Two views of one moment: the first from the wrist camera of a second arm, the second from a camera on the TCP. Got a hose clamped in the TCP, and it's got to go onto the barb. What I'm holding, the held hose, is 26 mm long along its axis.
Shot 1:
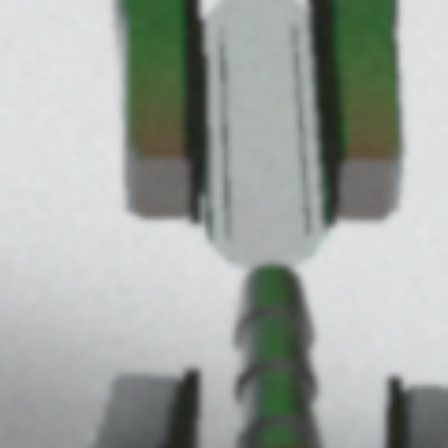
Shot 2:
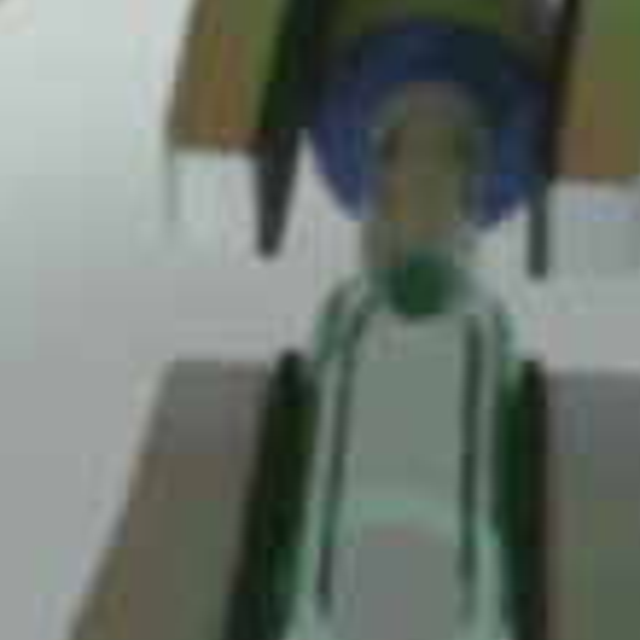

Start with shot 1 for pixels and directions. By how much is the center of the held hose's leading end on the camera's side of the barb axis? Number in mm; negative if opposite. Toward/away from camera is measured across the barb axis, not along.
+0.1
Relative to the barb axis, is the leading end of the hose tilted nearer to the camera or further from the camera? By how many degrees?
0°
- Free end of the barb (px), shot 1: (272, 287)
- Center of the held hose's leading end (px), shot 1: (267, 226)
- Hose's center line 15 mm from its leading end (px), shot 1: (262, 113)
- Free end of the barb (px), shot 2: (415, 294)
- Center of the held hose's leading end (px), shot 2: (413, 348)
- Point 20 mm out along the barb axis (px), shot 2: (401, 459)
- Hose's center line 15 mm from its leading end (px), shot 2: (403, 479)
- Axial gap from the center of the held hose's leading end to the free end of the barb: 7.4 mm
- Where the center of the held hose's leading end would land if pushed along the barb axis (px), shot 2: (418, 291)
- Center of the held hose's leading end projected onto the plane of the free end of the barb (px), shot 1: (270, 286)
